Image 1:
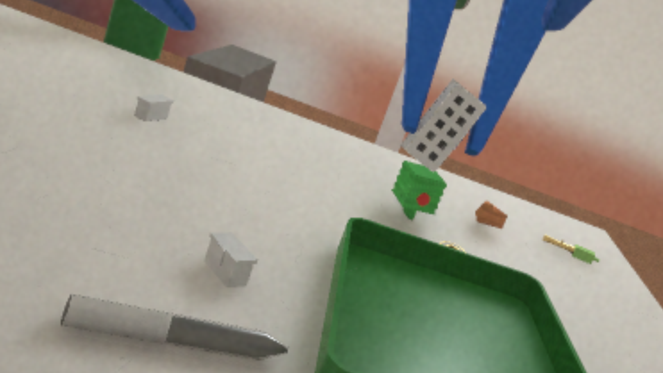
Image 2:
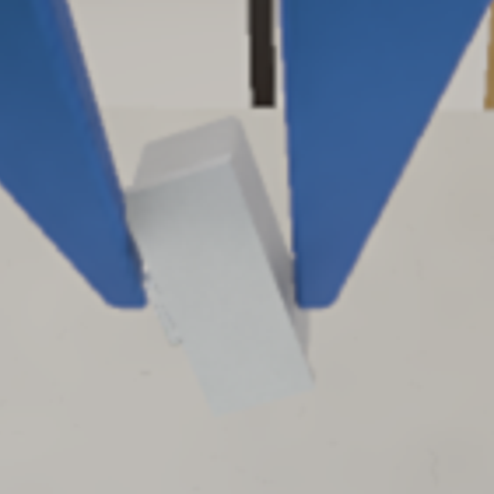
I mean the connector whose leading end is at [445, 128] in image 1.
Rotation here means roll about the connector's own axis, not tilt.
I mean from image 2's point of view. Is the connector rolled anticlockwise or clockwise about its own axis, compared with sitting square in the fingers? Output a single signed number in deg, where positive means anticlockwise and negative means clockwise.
+17.8

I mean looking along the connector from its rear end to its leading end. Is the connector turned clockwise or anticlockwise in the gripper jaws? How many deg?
17.8 deg anticlockwise
